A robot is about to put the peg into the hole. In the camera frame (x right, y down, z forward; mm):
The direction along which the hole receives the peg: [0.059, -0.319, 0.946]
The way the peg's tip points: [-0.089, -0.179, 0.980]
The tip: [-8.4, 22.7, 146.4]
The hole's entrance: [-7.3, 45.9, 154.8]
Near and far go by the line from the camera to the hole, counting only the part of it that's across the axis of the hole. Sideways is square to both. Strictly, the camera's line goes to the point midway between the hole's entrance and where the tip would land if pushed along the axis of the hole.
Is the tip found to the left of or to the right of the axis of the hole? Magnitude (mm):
5.7 mm left

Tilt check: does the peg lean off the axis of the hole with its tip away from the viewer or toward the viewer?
away

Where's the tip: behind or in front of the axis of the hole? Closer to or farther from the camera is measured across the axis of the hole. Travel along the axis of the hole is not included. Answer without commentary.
in front

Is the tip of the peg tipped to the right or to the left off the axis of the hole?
left
